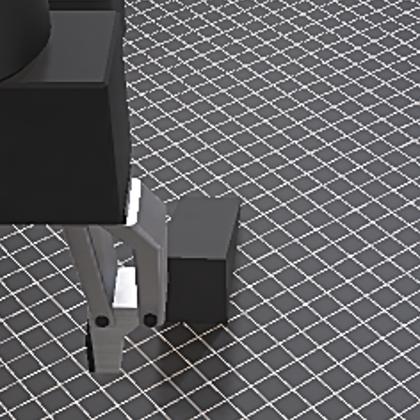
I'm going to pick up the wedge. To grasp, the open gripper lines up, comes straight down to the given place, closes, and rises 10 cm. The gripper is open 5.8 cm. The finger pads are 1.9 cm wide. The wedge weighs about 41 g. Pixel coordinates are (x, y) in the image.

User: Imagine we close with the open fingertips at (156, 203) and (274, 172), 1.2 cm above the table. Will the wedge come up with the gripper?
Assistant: No.
